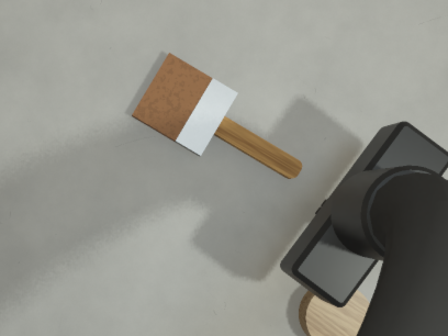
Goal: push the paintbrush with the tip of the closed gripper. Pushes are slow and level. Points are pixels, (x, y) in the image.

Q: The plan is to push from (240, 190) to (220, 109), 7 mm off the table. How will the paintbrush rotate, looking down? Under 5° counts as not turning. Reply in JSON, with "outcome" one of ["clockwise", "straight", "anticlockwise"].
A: {"outcome": "anticlockwise"}
